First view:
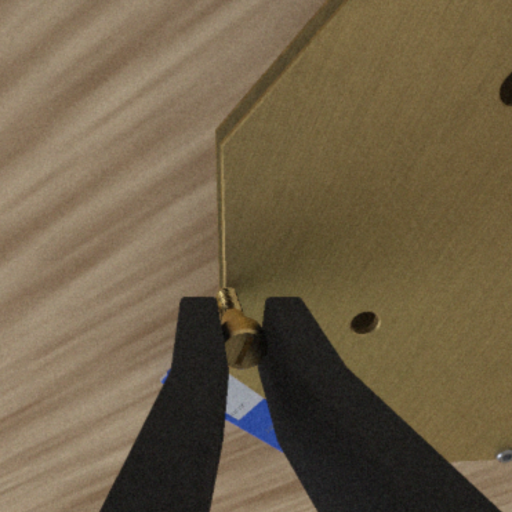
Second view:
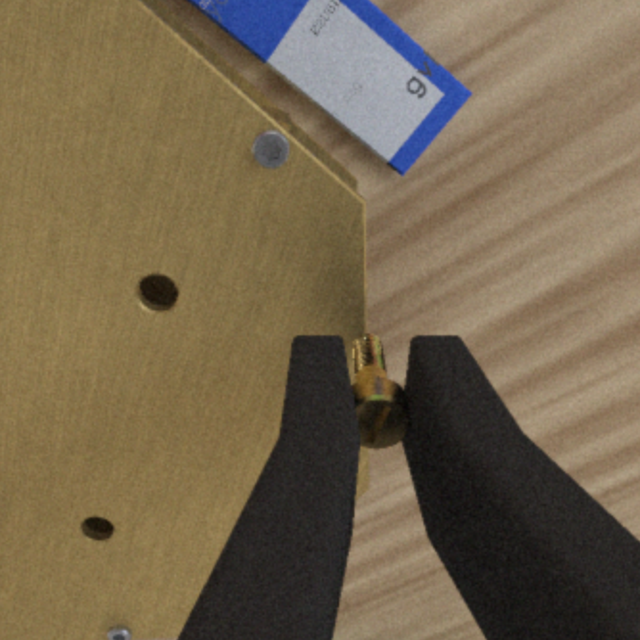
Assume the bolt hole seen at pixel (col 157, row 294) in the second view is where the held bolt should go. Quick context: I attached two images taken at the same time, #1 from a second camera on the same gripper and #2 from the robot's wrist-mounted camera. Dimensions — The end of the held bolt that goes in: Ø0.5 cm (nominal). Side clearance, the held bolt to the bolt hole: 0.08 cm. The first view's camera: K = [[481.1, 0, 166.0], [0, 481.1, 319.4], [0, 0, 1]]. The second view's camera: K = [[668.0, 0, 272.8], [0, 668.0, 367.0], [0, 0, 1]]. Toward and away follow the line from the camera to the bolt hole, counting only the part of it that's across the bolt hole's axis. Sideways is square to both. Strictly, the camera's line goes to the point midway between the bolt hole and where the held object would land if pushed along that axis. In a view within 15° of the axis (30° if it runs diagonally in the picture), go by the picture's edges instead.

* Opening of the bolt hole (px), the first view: [365, 323]
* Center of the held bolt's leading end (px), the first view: [226, 296]
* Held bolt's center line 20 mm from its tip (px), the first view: [242, 346]
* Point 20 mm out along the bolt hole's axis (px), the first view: [399, 377]
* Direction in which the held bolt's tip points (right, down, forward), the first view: [-0.05, -0.52, 0.85]
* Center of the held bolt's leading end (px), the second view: [366, 346]
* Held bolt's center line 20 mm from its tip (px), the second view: [376, 417]
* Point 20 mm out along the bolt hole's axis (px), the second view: [135, 355]
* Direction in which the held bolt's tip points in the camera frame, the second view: [0.05, -0.53, 0.85]
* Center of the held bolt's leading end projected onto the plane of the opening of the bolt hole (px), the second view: [365, 341]
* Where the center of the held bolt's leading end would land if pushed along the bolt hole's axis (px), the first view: [225, 292]
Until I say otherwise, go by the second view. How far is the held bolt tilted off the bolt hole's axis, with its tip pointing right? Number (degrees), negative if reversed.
+3
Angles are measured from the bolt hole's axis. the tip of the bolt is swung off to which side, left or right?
right
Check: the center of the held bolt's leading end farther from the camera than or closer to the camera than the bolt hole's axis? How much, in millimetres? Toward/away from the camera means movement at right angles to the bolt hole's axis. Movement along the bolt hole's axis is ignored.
Farther, 7.6 mm
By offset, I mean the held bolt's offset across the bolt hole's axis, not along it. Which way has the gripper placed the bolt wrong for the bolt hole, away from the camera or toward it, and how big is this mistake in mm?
Away from the camera, 7.6 mm.
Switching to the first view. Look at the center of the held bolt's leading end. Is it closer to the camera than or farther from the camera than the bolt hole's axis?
Closer
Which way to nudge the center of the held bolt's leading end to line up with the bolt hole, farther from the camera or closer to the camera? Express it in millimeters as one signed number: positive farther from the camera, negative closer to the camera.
+23.4
